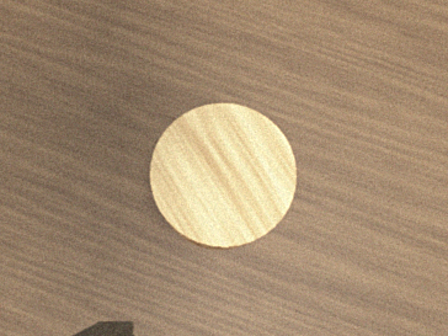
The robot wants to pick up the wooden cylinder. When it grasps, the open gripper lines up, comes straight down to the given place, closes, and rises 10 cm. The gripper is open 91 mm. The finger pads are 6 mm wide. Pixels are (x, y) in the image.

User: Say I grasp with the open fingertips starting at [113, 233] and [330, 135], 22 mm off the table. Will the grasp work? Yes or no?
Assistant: Yes
